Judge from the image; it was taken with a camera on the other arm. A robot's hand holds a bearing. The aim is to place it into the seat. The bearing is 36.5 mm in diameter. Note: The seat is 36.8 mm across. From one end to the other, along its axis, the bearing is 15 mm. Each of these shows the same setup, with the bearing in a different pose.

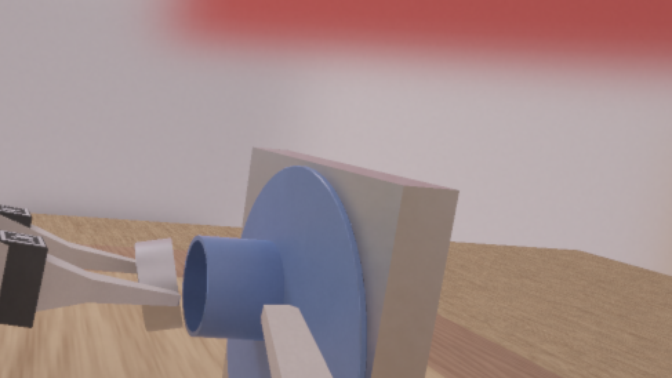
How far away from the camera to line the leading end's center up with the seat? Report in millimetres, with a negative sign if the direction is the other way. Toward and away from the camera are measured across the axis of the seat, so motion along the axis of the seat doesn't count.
-3.7
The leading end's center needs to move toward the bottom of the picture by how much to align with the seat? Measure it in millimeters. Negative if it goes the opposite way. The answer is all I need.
0.9
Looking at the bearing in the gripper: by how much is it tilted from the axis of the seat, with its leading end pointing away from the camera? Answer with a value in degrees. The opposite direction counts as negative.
-13

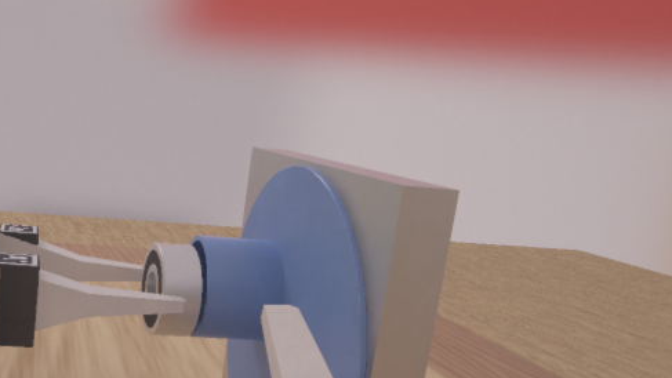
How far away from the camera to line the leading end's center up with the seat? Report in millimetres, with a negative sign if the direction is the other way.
-0.4
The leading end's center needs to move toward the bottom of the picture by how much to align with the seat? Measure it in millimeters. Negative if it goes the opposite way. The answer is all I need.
-2.1
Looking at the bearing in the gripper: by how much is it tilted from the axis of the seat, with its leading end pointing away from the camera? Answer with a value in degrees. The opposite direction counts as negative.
3

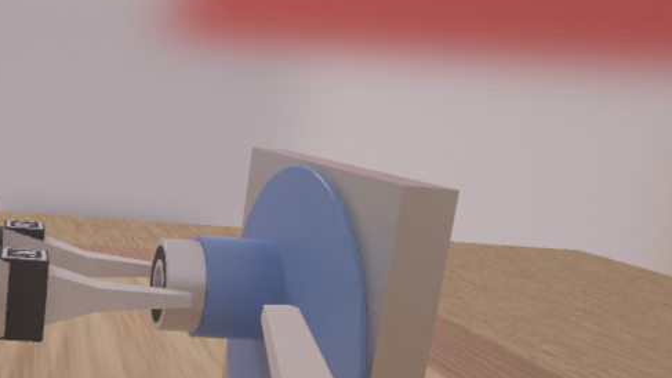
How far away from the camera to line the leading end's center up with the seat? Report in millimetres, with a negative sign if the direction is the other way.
0.1
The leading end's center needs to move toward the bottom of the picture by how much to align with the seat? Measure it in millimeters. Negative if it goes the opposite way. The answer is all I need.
-0.1
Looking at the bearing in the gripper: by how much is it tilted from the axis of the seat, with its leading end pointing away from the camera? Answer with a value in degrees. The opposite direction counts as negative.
0

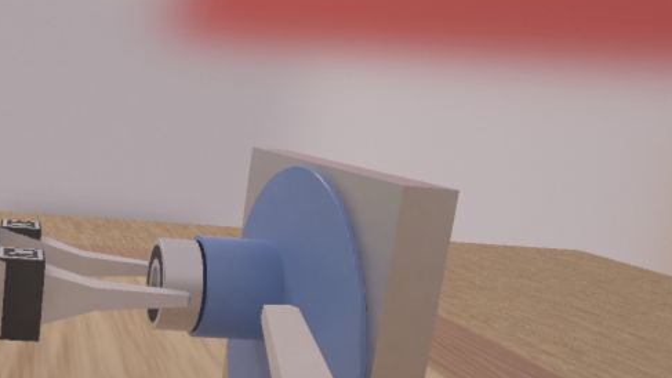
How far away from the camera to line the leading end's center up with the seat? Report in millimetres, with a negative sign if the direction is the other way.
0.0
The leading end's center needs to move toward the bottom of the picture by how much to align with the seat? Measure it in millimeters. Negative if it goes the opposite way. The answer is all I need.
0.0
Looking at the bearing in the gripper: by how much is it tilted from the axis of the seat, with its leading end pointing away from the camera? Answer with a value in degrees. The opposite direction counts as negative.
0

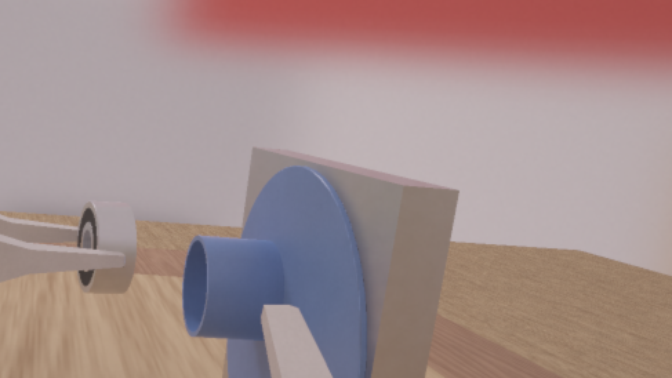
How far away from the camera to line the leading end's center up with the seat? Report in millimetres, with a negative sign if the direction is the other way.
-2.1
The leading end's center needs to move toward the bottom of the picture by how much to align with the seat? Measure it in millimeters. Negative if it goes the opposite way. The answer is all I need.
13.1
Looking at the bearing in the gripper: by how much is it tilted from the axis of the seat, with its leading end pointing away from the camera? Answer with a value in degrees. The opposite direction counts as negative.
8

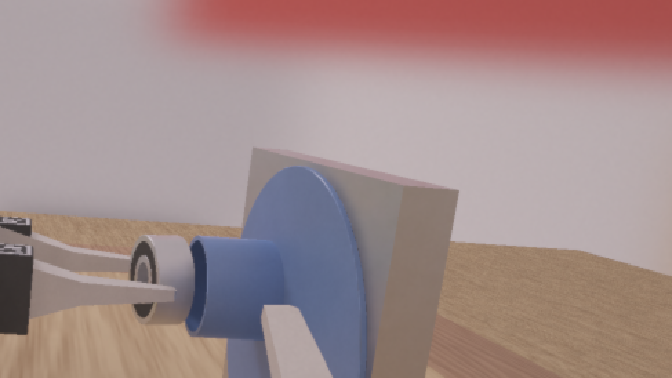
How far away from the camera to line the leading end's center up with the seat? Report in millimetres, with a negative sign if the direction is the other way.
-8.2
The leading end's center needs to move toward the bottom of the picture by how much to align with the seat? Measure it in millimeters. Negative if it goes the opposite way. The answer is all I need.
2.0
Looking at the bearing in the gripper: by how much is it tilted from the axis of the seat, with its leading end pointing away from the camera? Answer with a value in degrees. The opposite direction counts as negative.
9

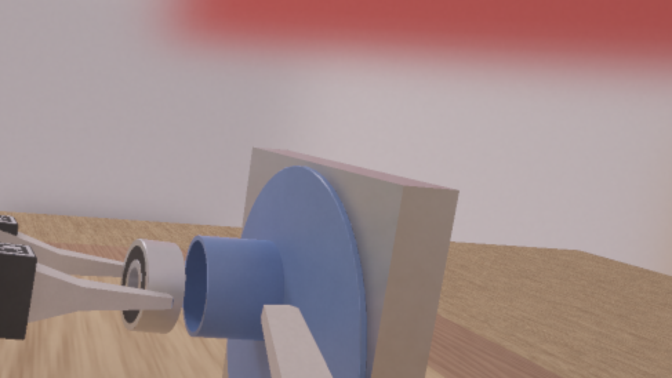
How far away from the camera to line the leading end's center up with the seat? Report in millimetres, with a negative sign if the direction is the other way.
-1.5
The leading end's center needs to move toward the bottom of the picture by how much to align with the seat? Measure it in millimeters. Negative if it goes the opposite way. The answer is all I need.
-1.5
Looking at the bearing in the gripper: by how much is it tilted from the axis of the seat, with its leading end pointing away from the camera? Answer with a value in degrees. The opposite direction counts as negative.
8

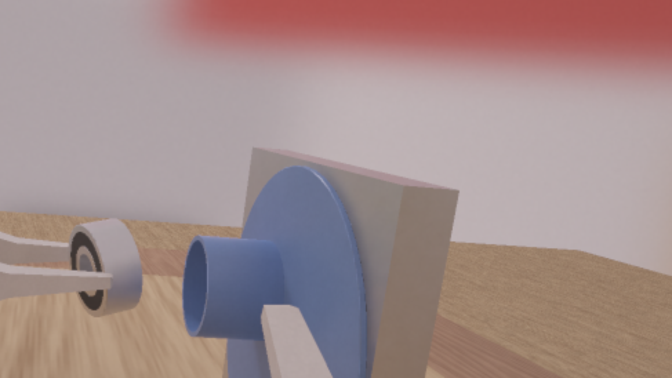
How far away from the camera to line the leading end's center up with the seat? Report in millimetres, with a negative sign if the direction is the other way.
1.6
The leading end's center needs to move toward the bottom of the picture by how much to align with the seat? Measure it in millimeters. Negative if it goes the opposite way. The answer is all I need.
6.7
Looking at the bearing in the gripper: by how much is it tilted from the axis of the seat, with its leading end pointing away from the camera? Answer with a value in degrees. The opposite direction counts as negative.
16
